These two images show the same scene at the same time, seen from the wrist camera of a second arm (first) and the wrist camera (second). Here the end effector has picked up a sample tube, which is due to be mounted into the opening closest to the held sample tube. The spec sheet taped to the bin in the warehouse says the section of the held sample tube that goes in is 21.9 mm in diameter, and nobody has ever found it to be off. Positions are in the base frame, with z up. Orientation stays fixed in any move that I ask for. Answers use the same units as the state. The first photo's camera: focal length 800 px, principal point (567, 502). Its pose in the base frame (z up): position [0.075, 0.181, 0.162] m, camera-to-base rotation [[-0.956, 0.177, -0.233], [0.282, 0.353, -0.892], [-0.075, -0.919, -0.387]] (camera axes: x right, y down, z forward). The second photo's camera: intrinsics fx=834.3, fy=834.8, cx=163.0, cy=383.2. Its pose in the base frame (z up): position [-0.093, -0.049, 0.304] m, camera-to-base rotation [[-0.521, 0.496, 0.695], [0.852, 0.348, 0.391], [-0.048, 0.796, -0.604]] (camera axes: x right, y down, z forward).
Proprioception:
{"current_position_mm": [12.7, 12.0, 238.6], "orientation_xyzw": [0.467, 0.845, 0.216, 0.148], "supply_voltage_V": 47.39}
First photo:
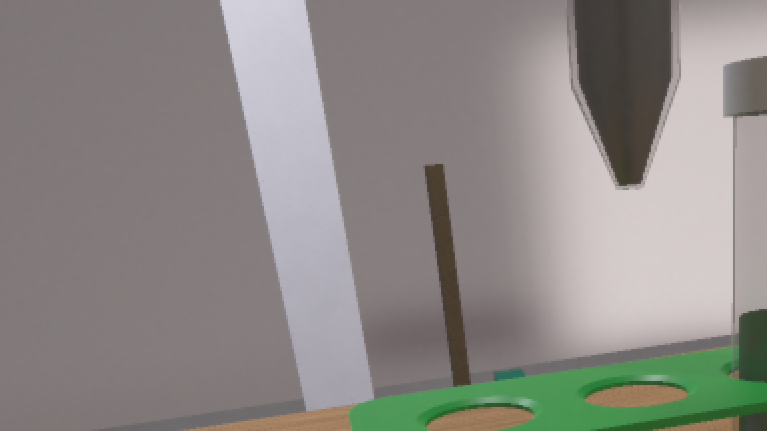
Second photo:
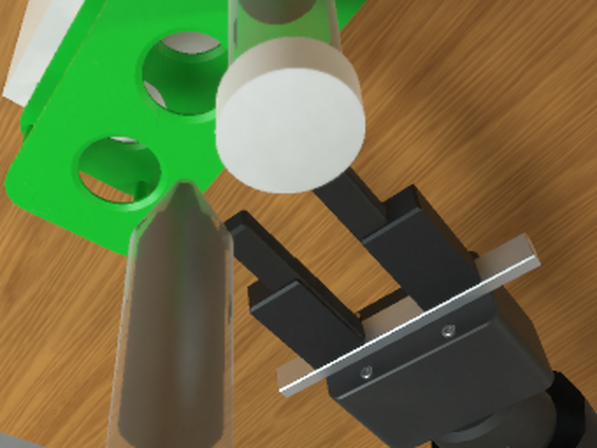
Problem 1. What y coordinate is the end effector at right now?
12.0 mm

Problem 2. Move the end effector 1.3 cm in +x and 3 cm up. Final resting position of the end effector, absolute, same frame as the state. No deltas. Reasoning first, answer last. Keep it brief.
Now at [12.7, 12.0, 238.6]
Move by [13.0, 0.0, 30.0]
x: 12.7 + 13.0 = 25.7
y: 12.0 + 0.0 = 12.0
z: 238.6 + 30.0 = 268.6
Answer: [25.7, 12.0, 268.6]

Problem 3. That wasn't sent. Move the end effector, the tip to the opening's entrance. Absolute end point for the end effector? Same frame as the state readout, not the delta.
[13.2, 11.7, 195.5]
